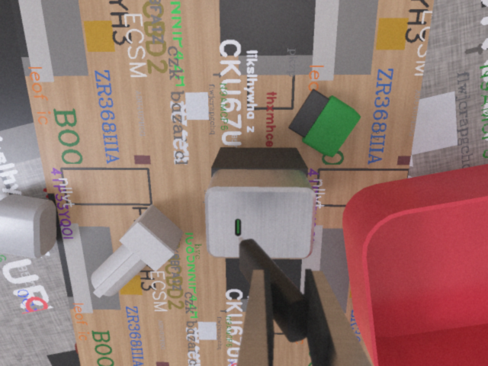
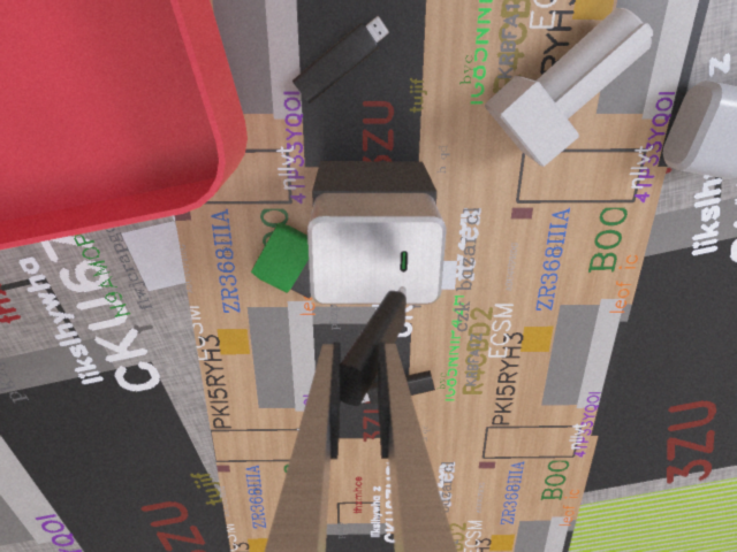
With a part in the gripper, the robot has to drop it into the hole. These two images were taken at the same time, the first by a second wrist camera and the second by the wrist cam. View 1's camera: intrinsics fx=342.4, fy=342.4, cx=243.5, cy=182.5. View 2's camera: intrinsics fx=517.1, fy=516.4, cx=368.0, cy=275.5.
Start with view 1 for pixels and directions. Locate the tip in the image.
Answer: [240, 246]
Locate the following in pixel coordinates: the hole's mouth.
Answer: [237, 227]
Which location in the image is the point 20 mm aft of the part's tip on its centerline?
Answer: [260, 271]
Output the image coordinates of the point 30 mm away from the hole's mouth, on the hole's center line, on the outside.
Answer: [234, 262]
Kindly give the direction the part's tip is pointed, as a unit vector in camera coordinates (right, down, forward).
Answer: [-0.33, -0.25, 0.91]
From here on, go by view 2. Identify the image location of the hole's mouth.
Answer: [404, 261]
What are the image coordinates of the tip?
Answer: [402, 297]
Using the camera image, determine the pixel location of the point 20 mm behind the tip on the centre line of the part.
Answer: [383, 329]
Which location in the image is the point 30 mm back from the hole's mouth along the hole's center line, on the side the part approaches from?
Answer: [411, 301]
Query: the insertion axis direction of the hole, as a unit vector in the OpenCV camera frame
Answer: [-0.02, -0.44, 0.90]
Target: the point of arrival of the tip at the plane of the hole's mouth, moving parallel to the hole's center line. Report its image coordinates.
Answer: [397, 268]
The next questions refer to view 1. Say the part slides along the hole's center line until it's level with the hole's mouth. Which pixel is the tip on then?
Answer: [242, 222]
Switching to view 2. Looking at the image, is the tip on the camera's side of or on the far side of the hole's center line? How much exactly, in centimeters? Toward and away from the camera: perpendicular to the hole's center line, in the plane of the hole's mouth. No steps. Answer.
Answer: 0.21 cm to the far side
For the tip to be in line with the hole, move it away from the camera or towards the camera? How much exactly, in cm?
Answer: 0.21 cm towards
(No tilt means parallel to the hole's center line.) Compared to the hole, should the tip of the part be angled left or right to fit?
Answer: Left.
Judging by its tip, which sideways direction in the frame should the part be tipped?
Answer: Left
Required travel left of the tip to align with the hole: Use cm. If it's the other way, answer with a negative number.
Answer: -0.26
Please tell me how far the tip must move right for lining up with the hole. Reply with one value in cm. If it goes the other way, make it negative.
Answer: 0.26
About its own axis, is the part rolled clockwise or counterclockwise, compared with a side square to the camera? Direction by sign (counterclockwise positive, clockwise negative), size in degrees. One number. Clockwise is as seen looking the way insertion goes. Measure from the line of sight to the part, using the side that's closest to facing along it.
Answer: 24.5
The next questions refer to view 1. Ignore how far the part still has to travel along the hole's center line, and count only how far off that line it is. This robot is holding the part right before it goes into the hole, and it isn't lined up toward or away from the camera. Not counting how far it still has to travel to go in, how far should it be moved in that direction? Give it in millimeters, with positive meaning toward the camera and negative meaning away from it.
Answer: -2.8 mm
